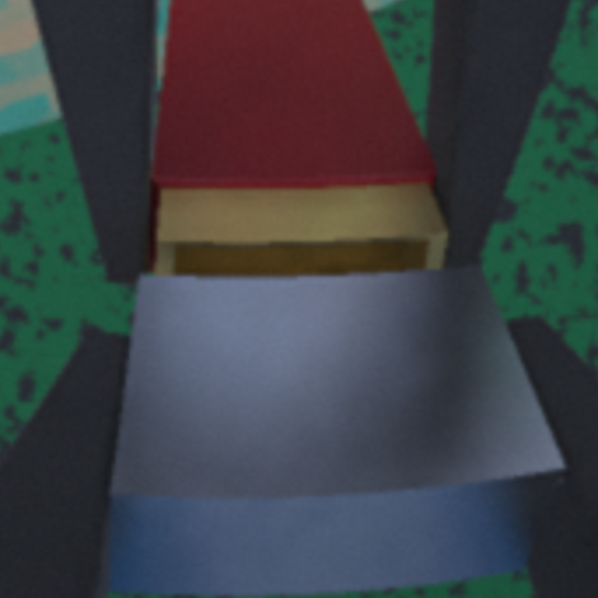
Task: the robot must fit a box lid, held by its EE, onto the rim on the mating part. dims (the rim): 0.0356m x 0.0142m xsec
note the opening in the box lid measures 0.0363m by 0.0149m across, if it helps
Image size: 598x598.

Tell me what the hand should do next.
It's lined up and straight, so slide it straight on.
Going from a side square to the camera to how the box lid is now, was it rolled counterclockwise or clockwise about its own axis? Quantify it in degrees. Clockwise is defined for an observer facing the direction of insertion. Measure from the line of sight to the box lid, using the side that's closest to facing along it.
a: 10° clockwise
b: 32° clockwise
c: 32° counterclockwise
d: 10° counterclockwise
a
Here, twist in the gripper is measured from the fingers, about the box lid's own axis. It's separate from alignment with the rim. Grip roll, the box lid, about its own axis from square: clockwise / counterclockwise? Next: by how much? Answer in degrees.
0°
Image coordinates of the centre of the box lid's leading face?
(306, 328)
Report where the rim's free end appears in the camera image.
(300, 283)
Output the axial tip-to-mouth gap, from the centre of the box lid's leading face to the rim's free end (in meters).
0.009 m
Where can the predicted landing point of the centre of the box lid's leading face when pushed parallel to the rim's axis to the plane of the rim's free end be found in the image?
(300, 284)
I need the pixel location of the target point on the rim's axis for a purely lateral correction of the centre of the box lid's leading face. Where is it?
(306, 328)
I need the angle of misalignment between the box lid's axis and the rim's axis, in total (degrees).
0°
